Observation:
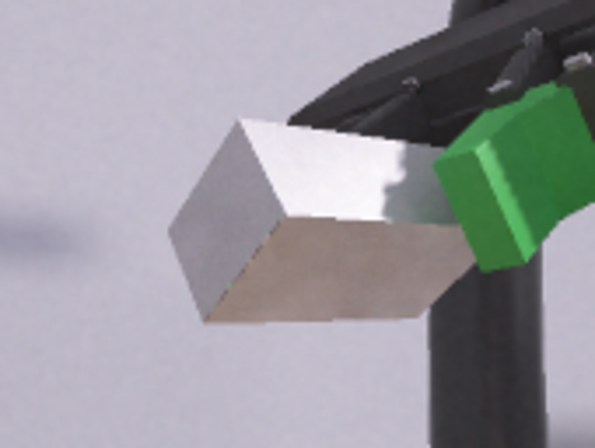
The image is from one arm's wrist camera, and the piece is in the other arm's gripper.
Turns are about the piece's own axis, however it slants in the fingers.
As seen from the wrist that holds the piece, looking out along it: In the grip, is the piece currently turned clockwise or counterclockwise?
clockwise
